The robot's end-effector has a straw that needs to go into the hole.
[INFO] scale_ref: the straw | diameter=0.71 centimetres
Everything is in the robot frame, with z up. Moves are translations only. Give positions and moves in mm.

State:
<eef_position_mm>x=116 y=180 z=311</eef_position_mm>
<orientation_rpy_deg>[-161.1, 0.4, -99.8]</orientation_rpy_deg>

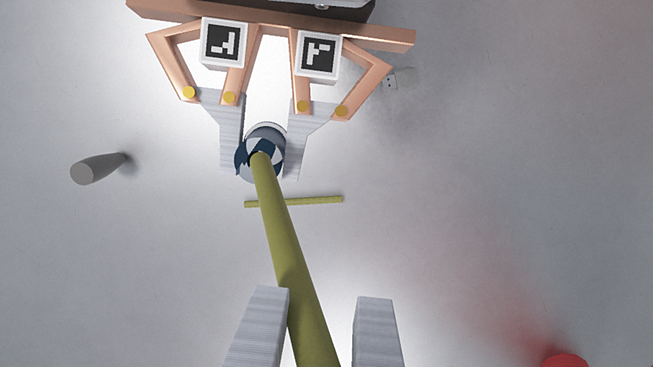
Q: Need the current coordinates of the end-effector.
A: x=116 y=180 z=311
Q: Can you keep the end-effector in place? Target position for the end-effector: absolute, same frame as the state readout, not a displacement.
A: x=116 y=180 z=311
